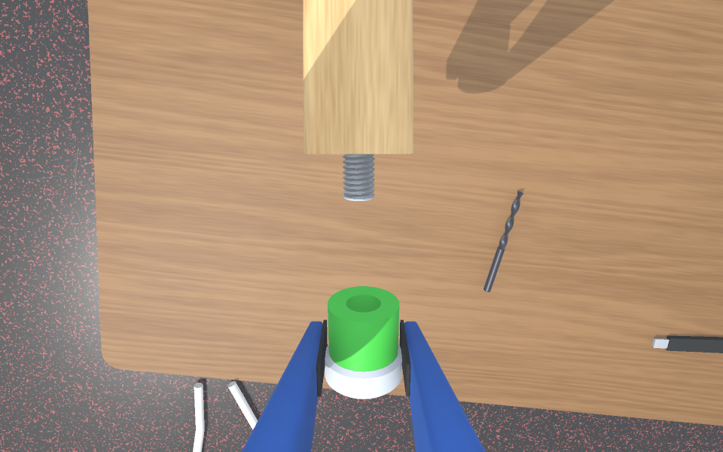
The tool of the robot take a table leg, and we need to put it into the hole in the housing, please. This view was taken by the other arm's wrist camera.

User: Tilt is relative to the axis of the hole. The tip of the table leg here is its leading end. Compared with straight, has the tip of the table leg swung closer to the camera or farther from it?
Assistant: closer
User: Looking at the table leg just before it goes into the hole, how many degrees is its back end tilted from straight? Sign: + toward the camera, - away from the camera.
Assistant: -5°
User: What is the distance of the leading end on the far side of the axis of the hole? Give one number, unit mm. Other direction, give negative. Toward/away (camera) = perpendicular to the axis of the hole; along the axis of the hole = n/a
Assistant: 14
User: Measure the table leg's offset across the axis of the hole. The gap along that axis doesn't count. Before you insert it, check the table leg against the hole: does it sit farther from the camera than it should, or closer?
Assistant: Farther
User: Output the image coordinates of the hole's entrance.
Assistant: (363, 303)
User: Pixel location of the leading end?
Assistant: (358, 197)
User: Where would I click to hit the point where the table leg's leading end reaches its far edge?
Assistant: (358, 194)
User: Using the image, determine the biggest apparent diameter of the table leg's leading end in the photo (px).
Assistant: 31 px
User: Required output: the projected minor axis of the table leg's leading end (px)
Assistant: 7 px
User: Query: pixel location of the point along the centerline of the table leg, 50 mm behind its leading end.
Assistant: (358, 24)
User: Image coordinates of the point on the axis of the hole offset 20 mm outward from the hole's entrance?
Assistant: (363, 242)
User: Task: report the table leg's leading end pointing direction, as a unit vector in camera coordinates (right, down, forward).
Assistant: [0.00, 0.96, 0.28]
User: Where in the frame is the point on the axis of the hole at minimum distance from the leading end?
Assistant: (363, 213)
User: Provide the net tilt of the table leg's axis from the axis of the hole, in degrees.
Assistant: 5 degrees
